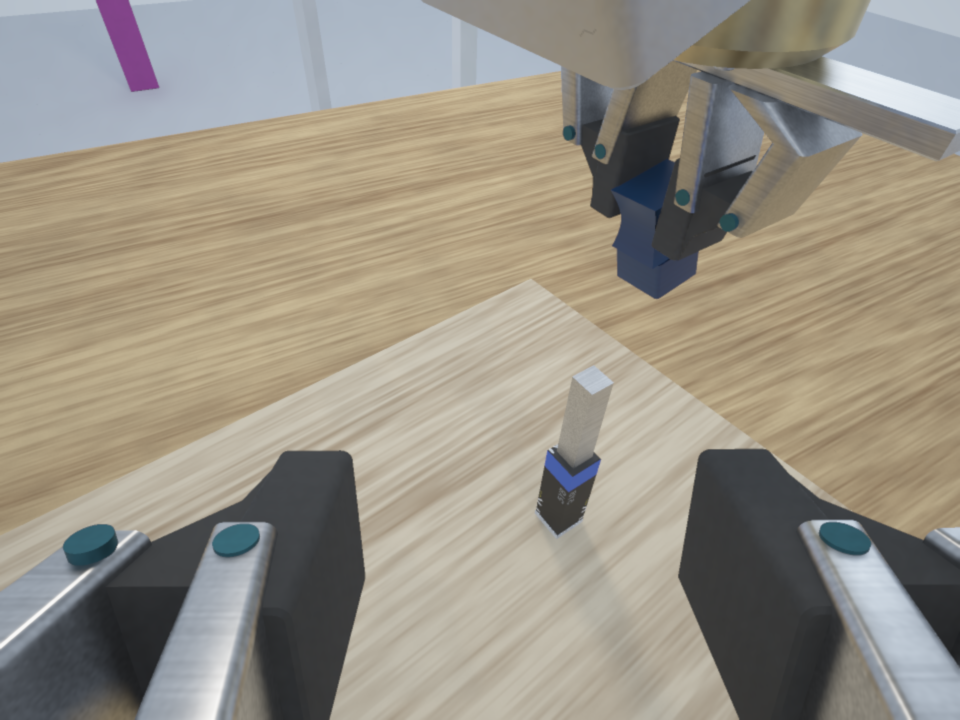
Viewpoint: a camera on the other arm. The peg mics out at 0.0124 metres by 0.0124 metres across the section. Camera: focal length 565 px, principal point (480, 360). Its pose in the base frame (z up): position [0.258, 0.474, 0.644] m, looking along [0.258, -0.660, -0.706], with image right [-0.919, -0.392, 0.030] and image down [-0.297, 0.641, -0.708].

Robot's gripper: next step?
Tilt the held part's upper end 11° right and 6° away from the camera, pivoting on its leading end. Move the held part 12.1 mm left and 0.6 mm away from the camera. Then guide it straight on.
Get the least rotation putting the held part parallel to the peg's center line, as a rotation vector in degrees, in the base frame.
[6, -10, 0]
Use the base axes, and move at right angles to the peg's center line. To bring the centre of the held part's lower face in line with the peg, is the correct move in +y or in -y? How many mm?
0.0 mm
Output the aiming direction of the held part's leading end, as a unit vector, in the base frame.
[-0.18, -0.11, -0.98]
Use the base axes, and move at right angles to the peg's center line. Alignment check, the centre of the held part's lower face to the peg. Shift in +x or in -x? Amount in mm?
+x, 12.1 mm
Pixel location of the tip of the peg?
(592, 379)
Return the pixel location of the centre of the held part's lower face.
(655, 274)
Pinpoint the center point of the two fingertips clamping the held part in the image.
(654, 222)
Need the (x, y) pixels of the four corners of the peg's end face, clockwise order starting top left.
(572, 376), (593, 365), (613, 382), (592, 394)
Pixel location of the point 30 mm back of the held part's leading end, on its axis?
(659, 198)
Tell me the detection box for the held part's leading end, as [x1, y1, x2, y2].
[615, 250, 698, 301]
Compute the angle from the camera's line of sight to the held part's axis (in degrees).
51°
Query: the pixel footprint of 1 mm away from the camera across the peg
1.7
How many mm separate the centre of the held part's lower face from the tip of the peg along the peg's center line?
58.8 mm
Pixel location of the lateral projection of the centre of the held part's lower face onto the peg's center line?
(621, 265)
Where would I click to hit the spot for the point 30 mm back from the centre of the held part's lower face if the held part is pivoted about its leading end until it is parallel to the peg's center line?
(680, 195)
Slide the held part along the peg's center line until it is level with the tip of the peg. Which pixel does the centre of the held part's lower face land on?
(620, 388)
